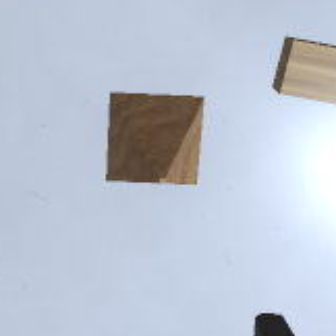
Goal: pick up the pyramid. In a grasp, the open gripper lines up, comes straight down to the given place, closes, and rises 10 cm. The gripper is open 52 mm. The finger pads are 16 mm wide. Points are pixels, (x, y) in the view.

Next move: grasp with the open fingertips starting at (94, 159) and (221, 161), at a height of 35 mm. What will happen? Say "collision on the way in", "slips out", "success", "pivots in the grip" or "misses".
success
